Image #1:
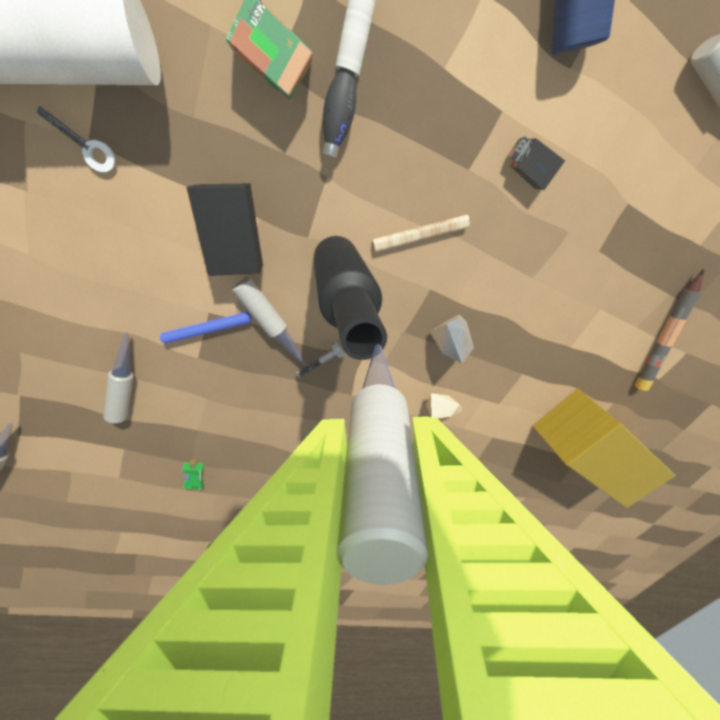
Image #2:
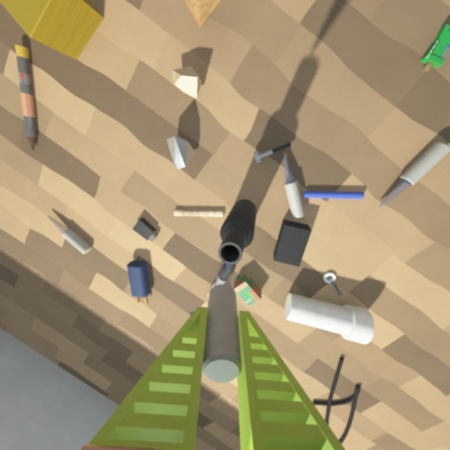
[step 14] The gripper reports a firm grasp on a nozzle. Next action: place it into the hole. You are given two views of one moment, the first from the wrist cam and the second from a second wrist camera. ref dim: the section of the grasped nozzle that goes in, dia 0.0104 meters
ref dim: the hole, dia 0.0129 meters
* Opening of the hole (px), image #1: (364, 339)
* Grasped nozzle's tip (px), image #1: (378, 347)
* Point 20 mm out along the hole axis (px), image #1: (374, 370)
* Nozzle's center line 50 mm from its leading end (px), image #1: (380, 465)
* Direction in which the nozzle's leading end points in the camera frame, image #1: [0.04, -0.49, 0.87]
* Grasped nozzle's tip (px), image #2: (222, 261)
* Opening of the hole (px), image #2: (230, 253)
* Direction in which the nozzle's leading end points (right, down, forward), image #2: [-0.01, -0.38, 0.93]
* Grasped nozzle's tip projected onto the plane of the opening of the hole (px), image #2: (225, 254)
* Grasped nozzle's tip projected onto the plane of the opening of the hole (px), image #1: (372, 334)

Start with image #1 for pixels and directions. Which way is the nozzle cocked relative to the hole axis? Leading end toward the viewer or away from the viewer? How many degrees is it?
Away, 5 degrees

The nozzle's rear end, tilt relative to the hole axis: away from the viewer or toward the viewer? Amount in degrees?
Toward, 5 degrees

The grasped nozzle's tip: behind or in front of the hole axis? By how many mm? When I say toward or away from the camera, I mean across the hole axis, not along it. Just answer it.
In front, 0.5 mm

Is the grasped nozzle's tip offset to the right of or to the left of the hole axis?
Right

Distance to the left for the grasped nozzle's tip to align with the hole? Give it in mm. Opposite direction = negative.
3.4

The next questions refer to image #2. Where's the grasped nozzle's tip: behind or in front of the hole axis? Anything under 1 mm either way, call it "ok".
Behind
